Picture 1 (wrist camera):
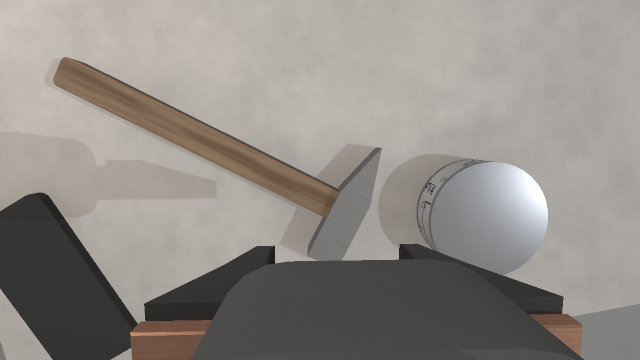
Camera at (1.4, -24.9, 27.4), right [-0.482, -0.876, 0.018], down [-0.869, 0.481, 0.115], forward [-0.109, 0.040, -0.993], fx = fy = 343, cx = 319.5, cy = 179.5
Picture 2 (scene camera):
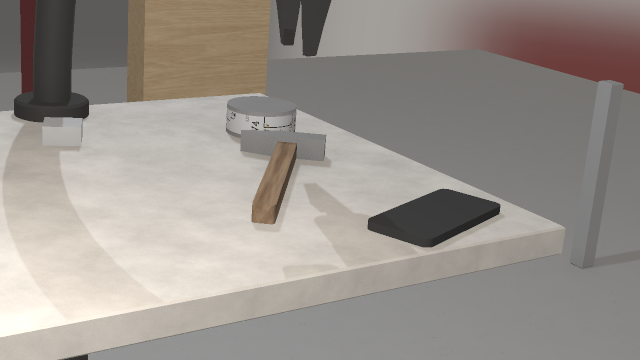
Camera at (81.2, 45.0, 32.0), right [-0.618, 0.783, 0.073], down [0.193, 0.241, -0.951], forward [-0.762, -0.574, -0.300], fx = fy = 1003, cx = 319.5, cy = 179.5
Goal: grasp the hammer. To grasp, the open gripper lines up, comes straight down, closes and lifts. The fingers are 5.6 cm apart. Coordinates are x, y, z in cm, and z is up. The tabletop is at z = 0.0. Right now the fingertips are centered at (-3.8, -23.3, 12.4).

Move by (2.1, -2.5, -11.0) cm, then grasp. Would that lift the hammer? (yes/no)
no

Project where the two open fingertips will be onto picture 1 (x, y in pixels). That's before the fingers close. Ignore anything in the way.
(306, 169) and (380, 169)
